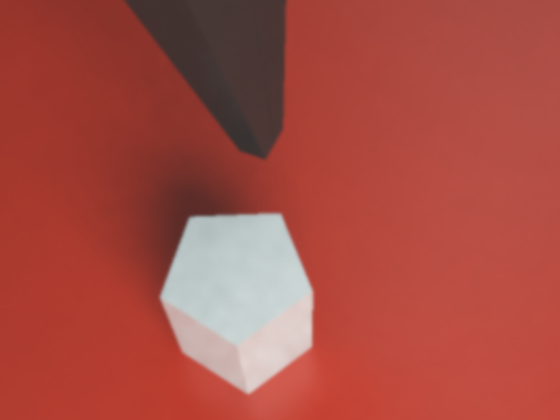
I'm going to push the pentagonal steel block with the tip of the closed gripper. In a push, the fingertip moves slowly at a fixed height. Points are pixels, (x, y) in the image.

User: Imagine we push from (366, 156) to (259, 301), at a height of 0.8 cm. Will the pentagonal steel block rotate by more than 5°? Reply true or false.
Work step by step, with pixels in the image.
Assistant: In the image, it goes mostly down.
The center of mass is at (241, 303). Projected to the push's height, it's at (245, 319).
The push's line passes through the center of mass.
Pushing down, through the center of mass, slides it with almost no turn.
Answer: false
